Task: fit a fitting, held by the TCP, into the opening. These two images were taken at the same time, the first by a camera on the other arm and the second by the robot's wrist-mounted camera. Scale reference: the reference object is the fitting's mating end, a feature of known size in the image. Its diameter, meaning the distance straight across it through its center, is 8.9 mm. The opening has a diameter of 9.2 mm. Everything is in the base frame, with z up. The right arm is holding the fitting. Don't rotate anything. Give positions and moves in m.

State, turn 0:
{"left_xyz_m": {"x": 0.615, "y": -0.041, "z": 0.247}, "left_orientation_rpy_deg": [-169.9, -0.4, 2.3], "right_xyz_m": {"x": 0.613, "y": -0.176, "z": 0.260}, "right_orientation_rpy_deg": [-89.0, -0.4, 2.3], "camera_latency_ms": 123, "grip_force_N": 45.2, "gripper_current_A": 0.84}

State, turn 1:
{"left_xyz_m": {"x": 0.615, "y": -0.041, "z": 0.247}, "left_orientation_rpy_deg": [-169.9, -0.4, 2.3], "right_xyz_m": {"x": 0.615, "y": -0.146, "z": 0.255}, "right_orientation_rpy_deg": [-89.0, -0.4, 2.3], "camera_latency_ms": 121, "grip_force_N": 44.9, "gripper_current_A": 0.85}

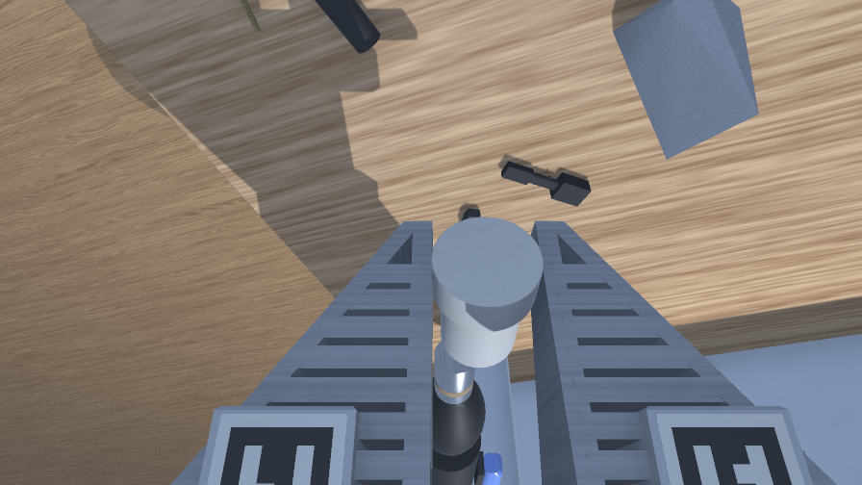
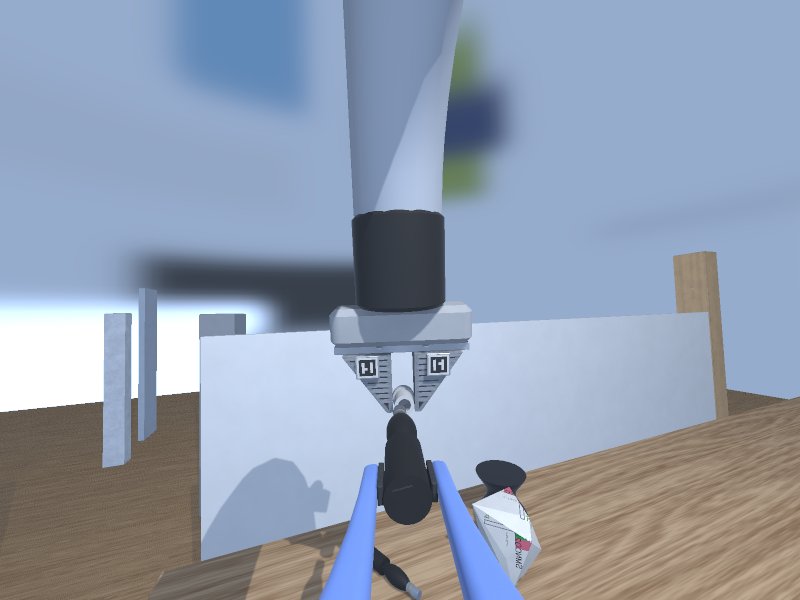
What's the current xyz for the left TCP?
{"x": 0.615, "y": -0.041, "z": 0.247}
